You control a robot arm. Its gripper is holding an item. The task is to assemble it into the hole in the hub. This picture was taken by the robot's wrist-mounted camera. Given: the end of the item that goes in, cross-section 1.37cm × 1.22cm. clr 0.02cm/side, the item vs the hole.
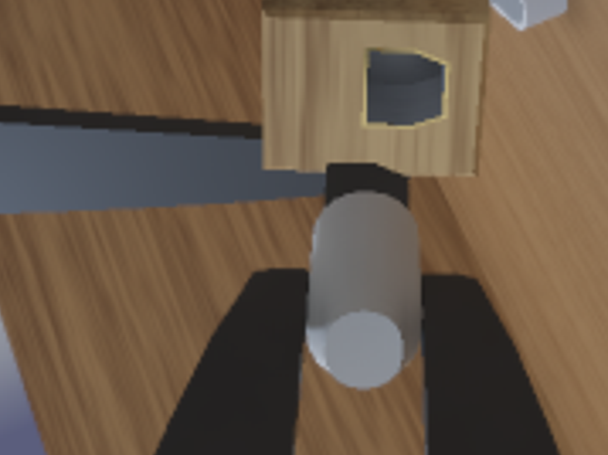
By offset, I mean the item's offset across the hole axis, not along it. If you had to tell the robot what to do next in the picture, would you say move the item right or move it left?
I'd say move it right.
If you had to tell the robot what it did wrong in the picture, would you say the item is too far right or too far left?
I'd say it's too far left.
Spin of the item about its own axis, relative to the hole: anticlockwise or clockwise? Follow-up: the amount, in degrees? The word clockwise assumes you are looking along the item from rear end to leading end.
0°
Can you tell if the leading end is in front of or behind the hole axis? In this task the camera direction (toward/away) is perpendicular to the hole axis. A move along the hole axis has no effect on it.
behind
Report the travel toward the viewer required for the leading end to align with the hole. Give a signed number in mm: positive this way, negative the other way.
+4.8
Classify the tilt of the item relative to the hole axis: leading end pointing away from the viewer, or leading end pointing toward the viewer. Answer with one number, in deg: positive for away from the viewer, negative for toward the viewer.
+8
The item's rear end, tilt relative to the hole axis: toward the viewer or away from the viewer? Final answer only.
toward
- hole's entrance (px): [405, 89]
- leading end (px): [366, 202]
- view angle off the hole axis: 32°
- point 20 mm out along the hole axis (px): [405, 159]
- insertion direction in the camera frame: [0.02, -0.53, 0.85]
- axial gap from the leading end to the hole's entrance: 24.8 mm
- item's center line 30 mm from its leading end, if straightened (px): [362, 336]
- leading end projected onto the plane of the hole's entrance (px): [369, 113]
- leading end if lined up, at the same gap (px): [406, 177]
